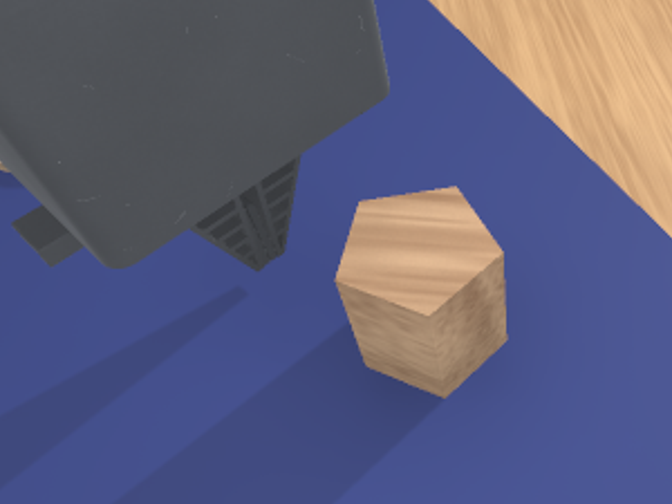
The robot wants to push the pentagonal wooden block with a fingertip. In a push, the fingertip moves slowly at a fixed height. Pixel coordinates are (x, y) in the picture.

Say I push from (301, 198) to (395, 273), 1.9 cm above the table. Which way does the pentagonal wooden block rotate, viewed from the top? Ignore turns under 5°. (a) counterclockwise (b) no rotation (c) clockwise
b

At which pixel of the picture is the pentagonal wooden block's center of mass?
(426, 293)

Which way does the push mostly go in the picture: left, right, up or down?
right
